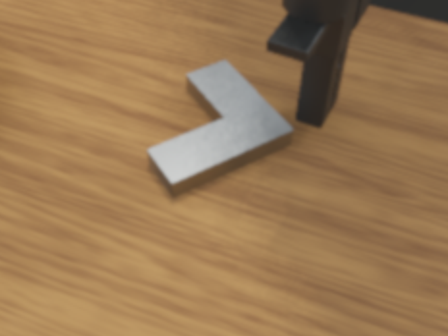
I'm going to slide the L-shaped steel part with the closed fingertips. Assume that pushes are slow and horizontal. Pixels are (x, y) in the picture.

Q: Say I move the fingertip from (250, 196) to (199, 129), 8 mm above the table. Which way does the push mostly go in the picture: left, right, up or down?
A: up

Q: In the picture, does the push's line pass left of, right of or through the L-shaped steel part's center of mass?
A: Left of it

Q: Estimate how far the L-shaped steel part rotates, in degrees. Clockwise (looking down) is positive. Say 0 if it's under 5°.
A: 20
